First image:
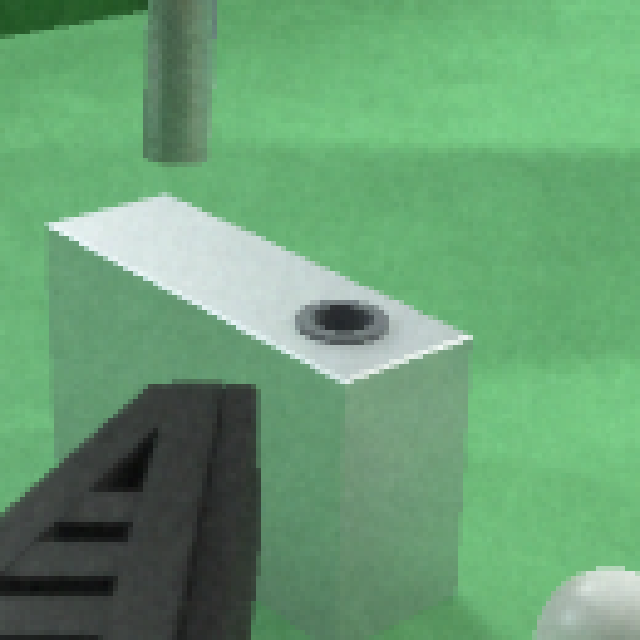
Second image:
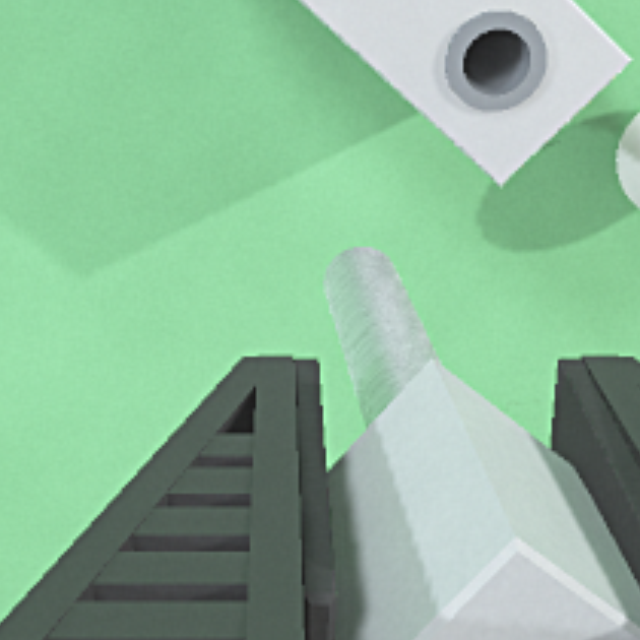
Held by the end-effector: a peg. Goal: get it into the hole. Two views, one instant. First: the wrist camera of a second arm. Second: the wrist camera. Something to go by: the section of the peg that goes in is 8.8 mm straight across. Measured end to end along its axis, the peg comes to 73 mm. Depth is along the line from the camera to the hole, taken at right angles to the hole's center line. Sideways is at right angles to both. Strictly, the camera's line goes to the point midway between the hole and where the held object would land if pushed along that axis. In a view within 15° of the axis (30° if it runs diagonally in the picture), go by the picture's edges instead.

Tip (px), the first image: (175, 156)
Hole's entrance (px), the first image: (343, 318)
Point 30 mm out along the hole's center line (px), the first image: (349, 122)
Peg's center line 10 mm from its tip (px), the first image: (178, 81)
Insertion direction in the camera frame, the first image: [-0.03, 0.93, 0.37]
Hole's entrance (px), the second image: (496, 62)
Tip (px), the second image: (360, 281)
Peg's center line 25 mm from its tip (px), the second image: (394, 370)
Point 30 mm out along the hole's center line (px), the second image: (550, 131)
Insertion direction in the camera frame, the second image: [-0.04, -0.41, 0.91]
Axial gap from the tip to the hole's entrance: 29.8 mm
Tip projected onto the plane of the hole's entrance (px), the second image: (339, 192)
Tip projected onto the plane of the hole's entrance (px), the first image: (177, 362)
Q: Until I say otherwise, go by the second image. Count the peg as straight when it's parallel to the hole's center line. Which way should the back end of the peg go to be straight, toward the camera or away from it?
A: Away from the camera, by 3°.
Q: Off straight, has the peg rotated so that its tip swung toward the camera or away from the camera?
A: Away from the camera
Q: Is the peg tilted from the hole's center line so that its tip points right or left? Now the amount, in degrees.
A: 4° left
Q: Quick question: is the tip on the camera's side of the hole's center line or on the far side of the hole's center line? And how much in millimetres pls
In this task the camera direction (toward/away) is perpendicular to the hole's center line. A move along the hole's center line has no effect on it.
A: 7.4 mm to the far side
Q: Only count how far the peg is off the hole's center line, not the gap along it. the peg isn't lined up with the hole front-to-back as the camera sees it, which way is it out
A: back, away from the camera
